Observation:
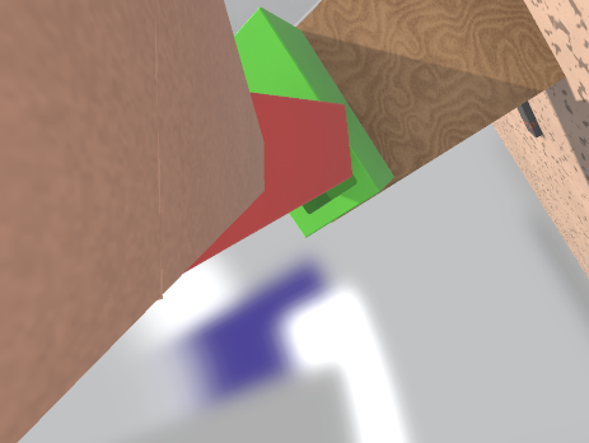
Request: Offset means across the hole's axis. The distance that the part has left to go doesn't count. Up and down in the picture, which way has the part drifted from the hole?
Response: Up

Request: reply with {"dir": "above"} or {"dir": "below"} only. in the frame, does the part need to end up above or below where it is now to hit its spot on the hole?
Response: {"dir": "below"}

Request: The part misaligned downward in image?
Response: No

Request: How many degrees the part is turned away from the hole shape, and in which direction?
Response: 29° clockwise

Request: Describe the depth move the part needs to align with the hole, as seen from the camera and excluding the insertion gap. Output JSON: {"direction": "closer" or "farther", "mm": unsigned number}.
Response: {"direction": "farther", "mm": 7}

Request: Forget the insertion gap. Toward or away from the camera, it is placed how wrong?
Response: Too much toward the camera

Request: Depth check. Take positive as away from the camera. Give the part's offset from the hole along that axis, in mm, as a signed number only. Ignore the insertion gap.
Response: -7
